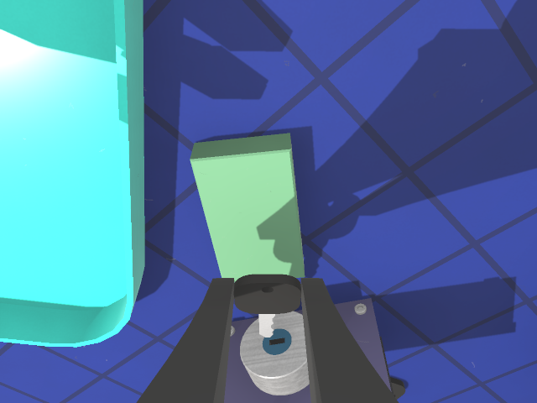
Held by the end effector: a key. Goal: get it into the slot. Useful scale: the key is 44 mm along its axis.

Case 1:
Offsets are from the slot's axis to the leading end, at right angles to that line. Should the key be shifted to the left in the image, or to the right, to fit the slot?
It should be shifted to the right.
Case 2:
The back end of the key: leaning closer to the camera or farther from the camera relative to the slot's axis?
closer
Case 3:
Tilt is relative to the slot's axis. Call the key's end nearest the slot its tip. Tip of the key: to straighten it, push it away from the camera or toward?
Toward
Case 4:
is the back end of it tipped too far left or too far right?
right
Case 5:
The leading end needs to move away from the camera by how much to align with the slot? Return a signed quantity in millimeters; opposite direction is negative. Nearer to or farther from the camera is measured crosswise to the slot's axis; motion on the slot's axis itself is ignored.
0
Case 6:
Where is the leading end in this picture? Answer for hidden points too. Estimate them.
(267, 334)
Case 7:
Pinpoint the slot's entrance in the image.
(277, 341)
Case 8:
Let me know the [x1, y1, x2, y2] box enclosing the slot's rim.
[269, 337, 284, 345]
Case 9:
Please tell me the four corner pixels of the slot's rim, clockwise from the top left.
(269, 340), (284, 337), (284, 342), (269, 345)
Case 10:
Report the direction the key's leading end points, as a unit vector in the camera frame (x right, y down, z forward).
[0.00, 0.63, 0.78]
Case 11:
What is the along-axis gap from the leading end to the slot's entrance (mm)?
7 mm
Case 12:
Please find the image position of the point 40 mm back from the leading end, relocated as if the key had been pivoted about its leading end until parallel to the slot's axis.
(235, 264)
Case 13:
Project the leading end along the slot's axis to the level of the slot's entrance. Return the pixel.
(272, 344)
